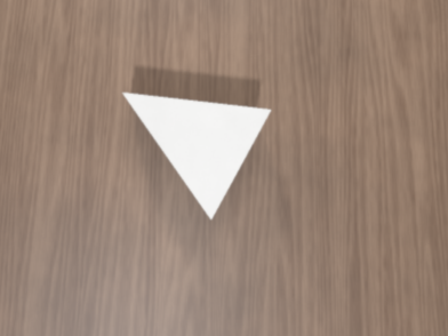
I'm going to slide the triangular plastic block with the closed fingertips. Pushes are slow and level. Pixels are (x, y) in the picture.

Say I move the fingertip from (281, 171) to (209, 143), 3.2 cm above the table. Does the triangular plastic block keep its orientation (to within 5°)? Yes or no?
Yes
